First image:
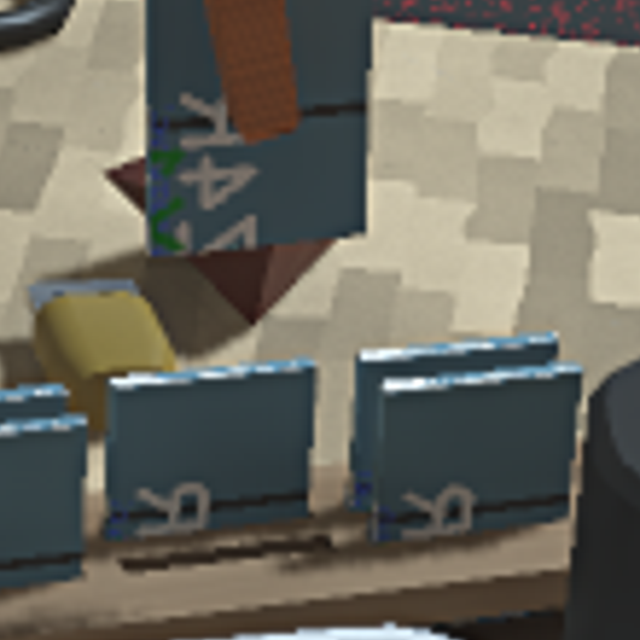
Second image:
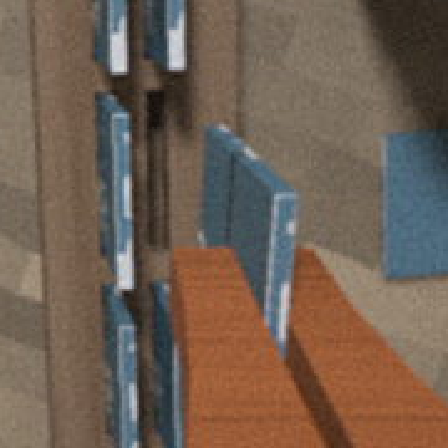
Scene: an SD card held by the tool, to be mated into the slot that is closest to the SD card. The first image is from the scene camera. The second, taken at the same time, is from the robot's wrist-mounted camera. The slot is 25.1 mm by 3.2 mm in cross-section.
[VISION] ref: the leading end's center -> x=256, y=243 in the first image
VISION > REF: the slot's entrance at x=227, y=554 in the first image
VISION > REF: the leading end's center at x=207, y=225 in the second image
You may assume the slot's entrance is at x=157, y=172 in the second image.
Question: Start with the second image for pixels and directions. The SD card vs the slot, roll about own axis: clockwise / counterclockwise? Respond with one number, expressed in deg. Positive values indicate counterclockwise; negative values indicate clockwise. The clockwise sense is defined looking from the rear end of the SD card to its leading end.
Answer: -4

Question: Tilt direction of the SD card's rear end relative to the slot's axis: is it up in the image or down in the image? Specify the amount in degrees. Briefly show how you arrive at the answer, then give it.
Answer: Leading end at x=207, y=225
30 mm back along its center line: x=271, y=314
If it were straight, that would be at x=269, y=302
The difference has a component of 12.0 px down in the image
At about 10.28 px/mm, that's 12.0 / 10.28 = 1.2 mm
Its rear end leans asin(1.2 / 30) = 2° that way, so its leading end points up in the image
So: Down, 2°
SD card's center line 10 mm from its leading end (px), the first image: x=257, y=158
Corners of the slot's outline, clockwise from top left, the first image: x=116, y=560, x=327, y=534, x=336, y=548, x=125, y=574
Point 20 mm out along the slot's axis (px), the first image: x=236, y=396
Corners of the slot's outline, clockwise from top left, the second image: x=144, y=89, x=166, y=88, x=170, y=253, x=148, y=254
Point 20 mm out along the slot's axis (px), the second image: x=180, y=201
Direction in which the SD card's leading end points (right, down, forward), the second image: [-0.01, -0.29, 0.96]
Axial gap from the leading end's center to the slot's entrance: 38.5 mm
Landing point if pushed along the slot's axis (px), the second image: x=158, y=164
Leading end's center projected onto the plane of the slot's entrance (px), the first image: x=238, y=553

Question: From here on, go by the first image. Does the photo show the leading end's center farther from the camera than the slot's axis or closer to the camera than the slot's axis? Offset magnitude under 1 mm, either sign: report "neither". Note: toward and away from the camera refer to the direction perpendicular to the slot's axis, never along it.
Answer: neither

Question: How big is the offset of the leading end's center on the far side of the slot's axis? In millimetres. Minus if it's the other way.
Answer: 0.4

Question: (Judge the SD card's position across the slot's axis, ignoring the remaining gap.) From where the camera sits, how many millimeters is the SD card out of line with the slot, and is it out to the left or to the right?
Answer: 1.2 mm, to the right

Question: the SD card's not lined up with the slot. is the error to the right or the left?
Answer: to the right
